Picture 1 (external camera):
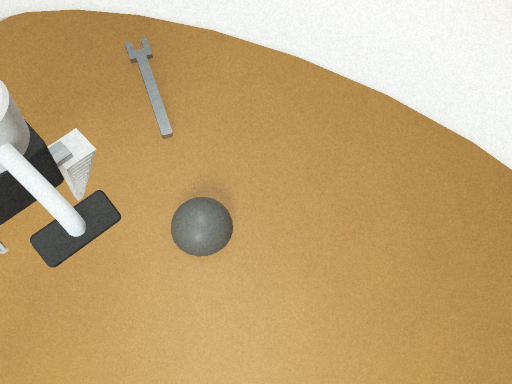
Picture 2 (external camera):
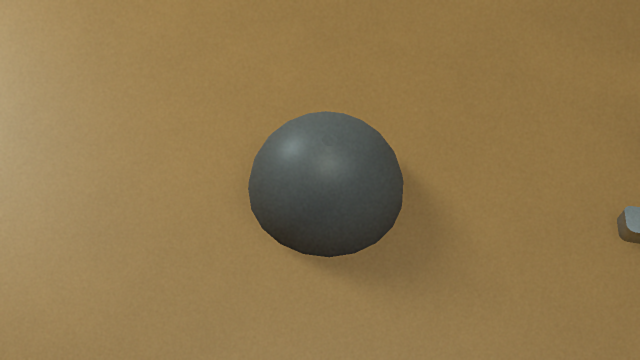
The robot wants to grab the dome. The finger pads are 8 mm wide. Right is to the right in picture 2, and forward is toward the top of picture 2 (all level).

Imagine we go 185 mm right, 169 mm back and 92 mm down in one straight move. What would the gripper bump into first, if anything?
The wrench
